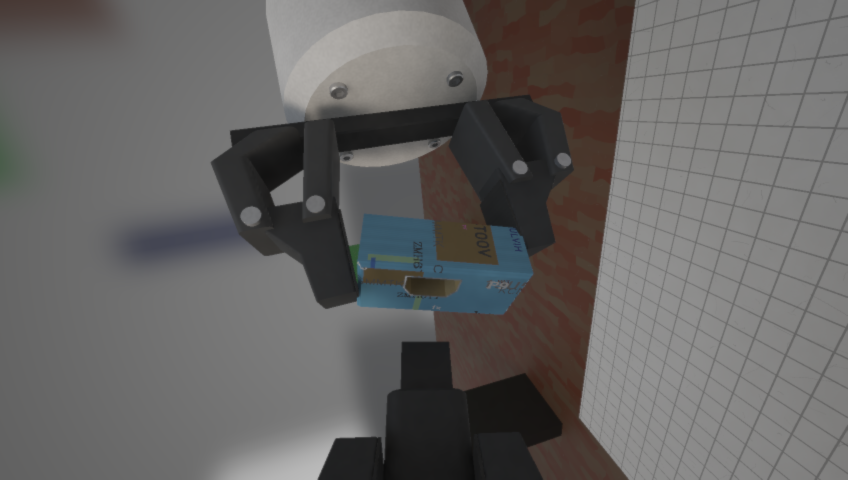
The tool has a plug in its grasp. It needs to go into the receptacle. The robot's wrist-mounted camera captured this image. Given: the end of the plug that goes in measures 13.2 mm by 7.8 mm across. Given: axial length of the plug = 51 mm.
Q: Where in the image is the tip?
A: [424, 346]
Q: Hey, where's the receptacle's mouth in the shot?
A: [431, 287]
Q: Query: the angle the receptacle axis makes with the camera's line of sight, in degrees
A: 58 deg
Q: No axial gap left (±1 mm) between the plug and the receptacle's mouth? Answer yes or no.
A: no
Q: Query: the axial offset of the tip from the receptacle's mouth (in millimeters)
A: 8.7 mm
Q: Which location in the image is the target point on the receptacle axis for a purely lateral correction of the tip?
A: [432, 317]
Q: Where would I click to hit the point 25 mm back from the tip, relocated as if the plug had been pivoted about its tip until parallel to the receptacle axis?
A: [427, 450]
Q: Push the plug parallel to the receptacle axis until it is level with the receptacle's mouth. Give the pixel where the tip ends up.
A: [423, 318]
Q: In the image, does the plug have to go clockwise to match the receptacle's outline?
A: Yes.
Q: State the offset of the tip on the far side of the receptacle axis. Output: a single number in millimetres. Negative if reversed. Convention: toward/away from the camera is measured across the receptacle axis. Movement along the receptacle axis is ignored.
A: +17.7
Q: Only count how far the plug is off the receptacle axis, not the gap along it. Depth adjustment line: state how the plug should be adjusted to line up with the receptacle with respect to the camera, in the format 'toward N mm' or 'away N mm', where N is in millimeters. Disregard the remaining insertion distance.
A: toward 17.7 mm
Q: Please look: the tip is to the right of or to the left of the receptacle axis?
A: left
